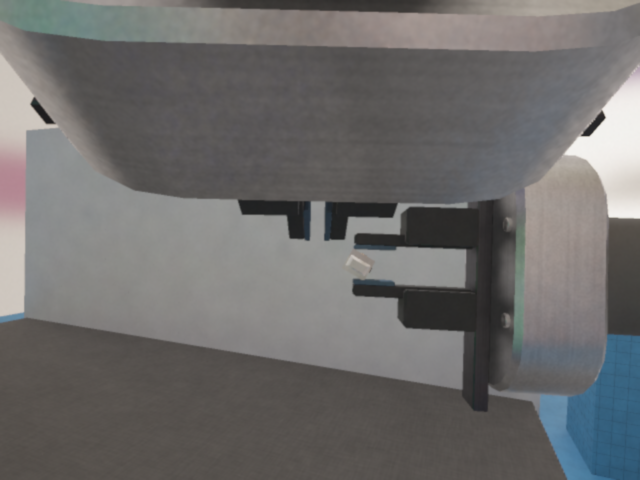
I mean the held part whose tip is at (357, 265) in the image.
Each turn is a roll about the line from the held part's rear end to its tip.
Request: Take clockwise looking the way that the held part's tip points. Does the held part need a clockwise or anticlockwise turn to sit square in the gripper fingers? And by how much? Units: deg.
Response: 28° clockwise
